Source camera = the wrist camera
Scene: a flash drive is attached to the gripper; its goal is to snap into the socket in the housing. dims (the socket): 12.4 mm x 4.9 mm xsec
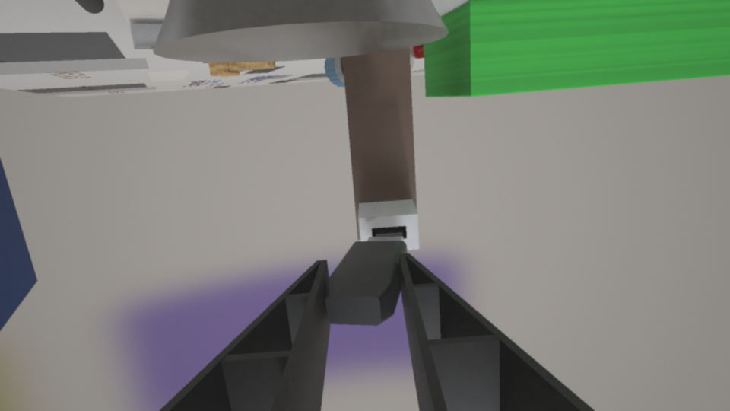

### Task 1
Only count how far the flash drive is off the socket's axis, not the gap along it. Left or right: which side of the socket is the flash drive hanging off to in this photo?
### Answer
left
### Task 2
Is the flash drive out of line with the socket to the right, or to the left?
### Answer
left
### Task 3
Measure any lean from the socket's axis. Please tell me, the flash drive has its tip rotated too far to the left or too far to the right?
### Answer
Too far to the right.
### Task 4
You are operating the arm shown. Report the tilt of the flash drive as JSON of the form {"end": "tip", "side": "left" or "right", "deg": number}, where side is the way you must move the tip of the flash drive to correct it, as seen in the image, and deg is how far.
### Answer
{"end": "tip", "side": "left", "deg": 12}
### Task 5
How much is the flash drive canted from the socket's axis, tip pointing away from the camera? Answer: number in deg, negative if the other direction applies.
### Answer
3
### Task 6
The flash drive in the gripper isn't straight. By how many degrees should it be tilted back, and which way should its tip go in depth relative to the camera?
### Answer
3°, tip toward the camera
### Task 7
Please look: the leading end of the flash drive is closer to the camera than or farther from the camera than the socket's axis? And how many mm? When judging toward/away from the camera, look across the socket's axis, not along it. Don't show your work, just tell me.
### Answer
1.4 mm farther
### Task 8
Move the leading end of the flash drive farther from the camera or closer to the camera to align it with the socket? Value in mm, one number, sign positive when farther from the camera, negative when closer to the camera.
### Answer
-1.4
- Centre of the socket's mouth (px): [389, 233]
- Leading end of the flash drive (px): [386, 242]
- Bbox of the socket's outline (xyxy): [371, 225, 407, 241]
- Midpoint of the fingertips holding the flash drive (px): [364, 280]
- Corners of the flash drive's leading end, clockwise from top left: [368, 236], [403, 236], [404, 248], [370, 248]
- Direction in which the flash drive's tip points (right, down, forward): [0.21, -0.24, 0.95]
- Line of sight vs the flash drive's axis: 21 degrees
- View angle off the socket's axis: 19 degrees
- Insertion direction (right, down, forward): [0.00, -0.26, 0.97]
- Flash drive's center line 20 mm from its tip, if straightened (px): [389, 265]
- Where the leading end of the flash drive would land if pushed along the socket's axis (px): [385, 237]
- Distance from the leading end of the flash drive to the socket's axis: 2.0 mm
